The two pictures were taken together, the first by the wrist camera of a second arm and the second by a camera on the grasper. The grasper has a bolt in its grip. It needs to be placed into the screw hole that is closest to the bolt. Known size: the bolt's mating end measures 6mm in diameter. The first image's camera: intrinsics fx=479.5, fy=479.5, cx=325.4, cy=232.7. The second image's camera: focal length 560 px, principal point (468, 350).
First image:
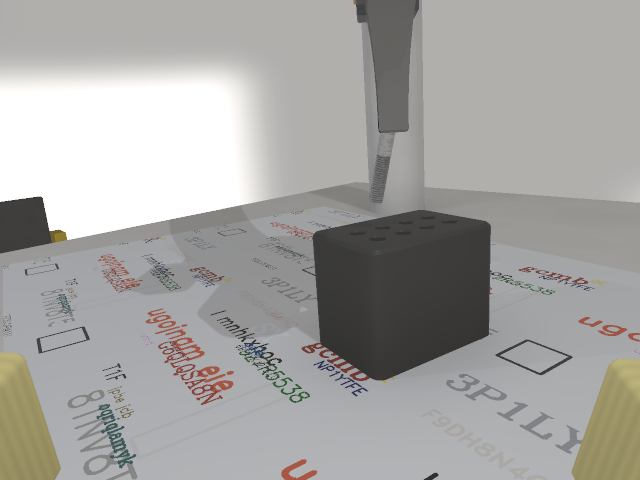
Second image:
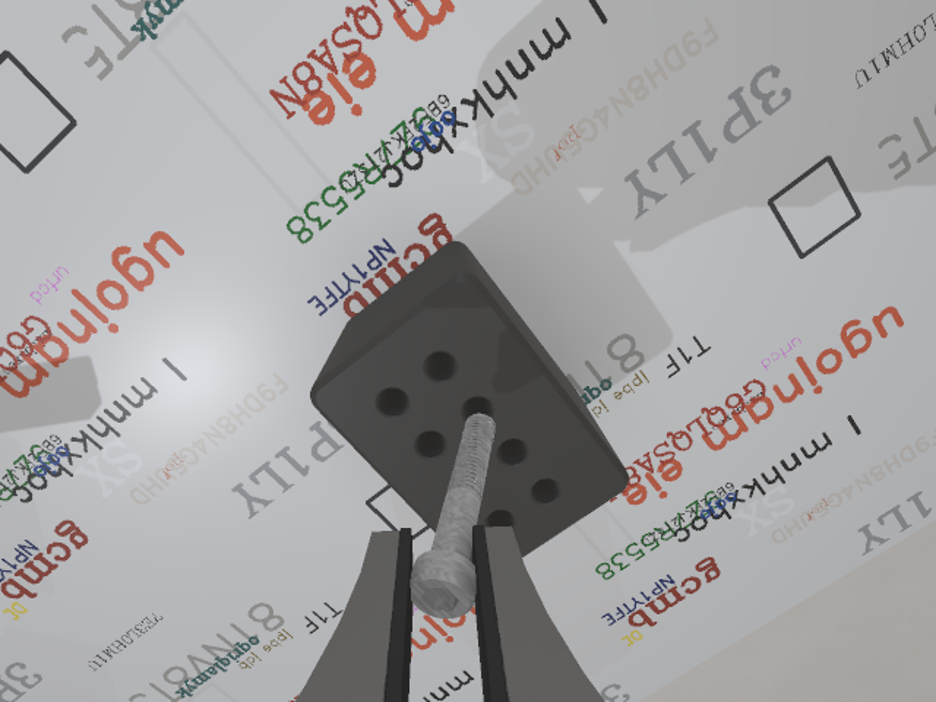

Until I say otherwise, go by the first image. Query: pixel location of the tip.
(375, 201)
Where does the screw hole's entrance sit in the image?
(382, 227)
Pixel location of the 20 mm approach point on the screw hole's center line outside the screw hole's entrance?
(380, 180)
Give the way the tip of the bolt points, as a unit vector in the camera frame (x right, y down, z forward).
[-0.11, 0.88, 0.46]
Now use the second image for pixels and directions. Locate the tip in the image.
(480, 425)
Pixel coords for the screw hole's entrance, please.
(478, 411)
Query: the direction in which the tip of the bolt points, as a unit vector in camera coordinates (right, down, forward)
[0.16, -0.49, 0.86]
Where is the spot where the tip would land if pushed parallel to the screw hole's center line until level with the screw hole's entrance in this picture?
(476, 401)
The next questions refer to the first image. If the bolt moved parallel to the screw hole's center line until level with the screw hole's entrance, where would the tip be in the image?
(376, 227)
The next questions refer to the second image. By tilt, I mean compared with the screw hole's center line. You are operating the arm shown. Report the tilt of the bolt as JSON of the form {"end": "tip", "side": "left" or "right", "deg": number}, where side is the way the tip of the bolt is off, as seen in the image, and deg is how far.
{"end": "tip", "side": "right", "deg": 14}
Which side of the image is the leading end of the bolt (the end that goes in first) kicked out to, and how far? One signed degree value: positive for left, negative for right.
-14°
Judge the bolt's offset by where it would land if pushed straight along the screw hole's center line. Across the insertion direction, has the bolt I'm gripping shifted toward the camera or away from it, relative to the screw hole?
It has shifted toward the camera.
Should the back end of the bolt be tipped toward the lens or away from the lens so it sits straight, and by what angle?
Toward the lens, 9°
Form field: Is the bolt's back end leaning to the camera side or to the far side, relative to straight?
The back end leans 9° to the far side.
